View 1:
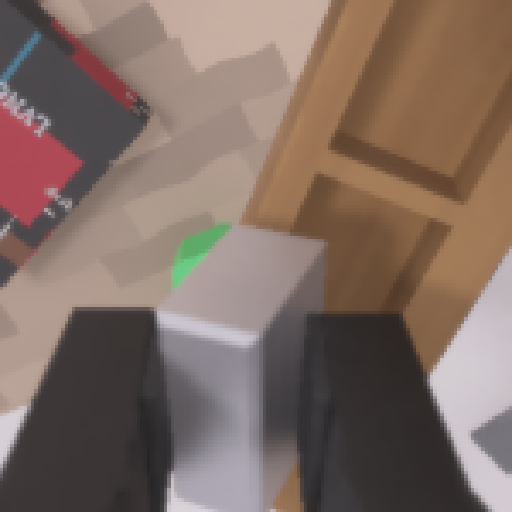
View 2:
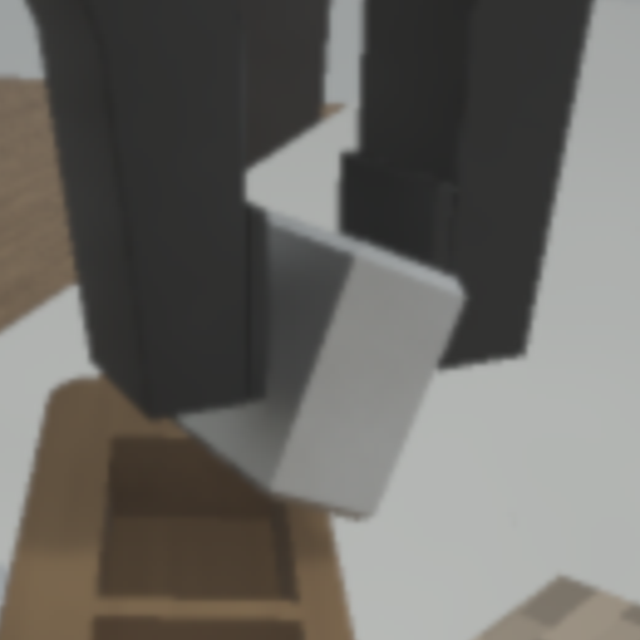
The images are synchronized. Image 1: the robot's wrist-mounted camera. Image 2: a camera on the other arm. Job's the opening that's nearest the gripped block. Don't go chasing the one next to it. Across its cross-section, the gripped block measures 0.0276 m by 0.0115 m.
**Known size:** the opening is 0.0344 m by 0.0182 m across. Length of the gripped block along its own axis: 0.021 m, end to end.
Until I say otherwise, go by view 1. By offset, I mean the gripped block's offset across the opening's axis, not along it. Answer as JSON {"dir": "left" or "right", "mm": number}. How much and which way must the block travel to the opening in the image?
{"dir": "right", "mm": 5.8}
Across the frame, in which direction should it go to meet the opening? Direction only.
right
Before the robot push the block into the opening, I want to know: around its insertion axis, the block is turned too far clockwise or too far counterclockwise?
Too far counterclockwise
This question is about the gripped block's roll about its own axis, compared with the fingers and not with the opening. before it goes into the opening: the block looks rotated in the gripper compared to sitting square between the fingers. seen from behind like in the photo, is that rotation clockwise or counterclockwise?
counterclockwise
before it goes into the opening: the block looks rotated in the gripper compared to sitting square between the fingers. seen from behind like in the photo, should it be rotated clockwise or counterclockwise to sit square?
clockwise
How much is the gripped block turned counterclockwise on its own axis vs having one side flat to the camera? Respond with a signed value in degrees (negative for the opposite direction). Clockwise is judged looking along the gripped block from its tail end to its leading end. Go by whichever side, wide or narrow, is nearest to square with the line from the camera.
27
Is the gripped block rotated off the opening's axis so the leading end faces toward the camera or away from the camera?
toward
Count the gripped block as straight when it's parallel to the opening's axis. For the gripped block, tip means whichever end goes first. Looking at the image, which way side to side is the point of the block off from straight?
Right
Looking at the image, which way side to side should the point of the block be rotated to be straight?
Left
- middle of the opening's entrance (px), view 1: (326, 314)
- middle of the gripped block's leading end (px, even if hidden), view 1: (281, 325)
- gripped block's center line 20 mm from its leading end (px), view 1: (214, 423)
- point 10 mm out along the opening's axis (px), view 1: (329, 354)
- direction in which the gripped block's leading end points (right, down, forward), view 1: [0.40, -0.58, 0.71]
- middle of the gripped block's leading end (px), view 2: (254, 465)
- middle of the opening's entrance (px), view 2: (195, 509)
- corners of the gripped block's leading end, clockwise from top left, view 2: (165, 416), (241, 438), (356, 521), (270, 499)
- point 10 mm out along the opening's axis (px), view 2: (199, 411)
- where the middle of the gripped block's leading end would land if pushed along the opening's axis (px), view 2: (252, 503)
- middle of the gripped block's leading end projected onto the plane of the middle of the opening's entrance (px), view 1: (282, 309)
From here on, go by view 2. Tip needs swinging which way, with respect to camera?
Away from the camera.
